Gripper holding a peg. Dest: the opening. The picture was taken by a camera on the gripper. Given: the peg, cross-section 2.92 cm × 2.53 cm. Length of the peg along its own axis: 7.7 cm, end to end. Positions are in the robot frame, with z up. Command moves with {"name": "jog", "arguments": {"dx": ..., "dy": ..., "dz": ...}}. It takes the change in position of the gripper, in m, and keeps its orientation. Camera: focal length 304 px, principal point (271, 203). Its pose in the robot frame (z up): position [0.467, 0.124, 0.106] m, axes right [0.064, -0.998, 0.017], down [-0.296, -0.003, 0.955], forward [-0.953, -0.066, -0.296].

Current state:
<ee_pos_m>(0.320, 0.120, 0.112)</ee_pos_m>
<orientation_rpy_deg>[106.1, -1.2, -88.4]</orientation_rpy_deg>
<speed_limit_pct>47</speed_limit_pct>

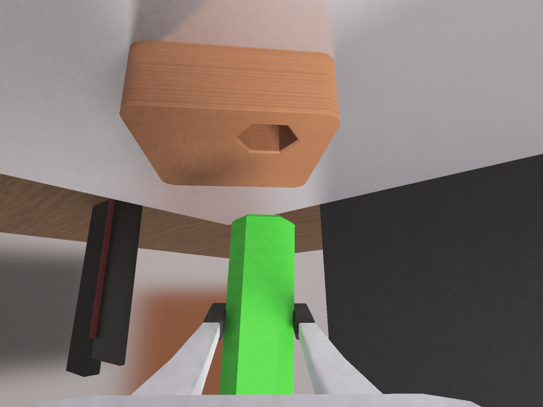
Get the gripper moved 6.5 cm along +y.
{"name": "jog", "arguments": {"dx": 0.000, "dy": 0.065, "dz": 0.000}}
